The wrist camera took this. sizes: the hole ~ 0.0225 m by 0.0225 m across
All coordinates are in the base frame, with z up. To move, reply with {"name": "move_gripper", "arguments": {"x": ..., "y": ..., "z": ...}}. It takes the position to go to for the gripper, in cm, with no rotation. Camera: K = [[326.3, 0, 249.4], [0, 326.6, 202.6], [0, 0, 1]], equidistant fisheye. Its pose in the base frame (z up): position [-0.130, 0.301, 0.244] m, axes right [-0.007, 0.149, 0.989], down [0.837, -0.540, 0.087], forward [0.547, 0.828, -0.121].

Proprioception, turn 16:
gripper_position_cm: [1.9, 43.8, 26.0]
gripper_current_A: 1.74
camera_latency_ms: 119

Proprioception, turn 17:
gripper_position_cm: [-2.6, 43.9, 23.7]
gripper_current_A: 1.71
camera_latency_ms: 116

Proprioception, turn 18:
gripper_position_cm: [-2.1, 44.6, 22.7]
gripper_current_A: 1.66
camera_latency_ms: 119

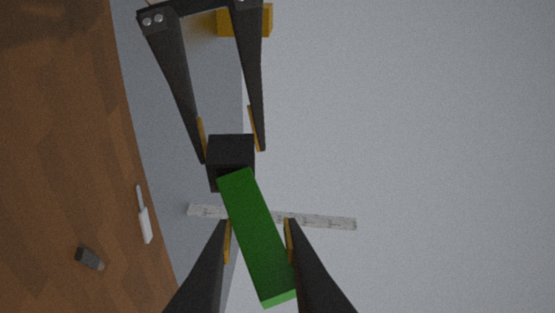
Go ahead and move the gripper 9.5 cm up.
{"name": "move_gripper", "arguments": {"x": -2.1, "y": 44.6, "z": 32.2}}
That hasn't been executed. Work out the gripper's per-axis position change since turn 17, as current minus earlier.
[0.5, 0.7, -1.0]
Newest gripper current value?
1.66 A
